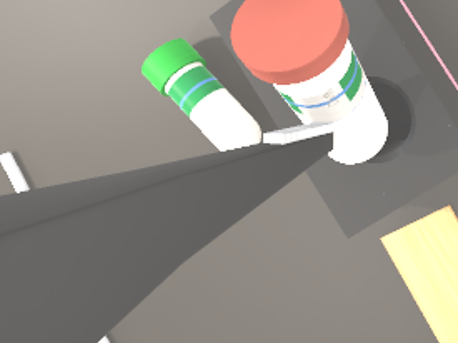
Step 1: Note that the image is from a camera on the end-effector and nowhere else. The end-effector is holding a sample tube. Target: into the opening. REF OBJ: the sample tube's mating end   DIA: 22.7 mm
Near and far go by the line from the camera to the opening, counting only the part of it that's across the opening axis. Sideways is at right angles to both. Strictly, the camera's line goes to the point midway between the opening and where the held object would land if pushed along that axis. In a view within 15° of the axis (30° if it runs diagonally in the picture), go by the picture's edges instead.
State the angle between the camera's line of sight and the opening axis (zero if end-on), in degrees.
20°

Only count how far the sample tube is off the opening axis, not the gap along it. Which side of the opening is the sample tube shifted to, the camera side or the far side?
The far side, 5.4 mm.

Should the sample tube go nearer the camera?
Yes

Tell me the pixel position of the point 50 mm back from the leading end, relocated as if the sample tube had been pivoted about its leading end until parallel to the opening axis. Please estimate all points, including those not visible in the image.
(287, 170)

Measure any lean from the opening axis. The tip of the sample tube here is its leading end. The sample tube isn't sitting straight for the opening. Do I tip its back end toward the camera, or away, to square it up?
Away

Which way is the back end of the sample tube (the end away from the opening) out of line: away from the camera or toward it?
Toward it

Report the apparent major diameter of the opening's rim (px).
76 px

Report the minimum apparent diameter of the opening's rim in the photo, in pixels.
71 px

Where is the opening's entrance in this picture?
(373, 120)

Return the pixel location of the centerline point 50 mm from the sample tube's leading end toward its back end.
(307, 56)

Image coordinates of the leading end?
(355, 132)

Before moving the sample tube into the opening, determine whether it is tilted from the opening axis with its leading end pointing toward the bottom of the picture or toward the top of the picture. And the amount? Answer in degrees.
Down, 28°

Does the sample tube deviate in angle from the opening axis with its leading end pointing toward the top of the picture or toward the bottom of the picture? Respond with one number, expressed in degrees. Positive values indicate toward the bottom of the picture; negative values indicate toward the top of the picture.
+28
